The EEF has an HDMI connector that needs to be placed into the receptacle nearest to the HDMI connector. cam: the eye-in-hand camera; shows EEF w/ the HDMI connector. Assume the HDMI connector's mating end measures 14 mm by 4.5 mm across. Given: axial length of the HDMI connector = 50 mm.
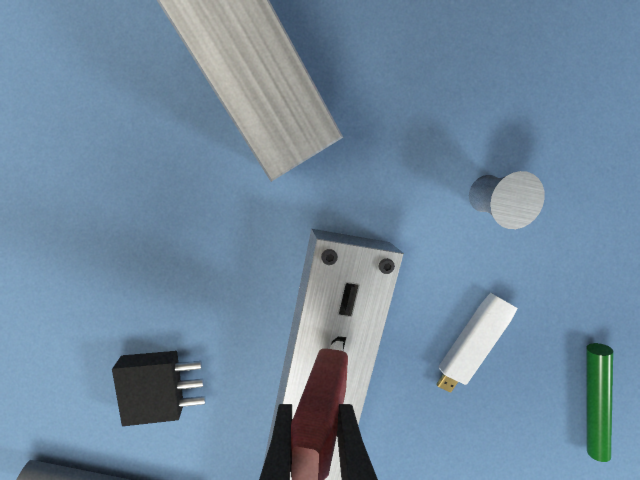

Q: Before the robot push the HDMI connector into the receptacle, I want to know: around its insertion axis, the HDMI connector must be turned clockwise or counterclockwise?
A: Clockwise
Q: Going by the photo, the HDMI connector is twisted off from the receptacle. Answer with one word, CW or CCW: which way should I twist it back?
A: CW
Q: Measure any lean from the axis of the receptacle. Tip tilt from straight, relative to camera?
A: 7° away from the camera.
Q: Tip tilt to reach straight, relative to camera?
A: 7° toward the camera.
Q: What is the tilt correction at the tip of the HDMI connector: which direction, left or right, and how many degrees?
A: Left, 18°
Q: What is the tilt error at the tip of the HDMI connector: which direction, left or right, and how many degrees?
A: Right, 18°
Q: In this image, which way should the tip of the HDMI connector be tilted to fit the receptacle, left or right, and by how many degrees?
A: Left, 18 degrees
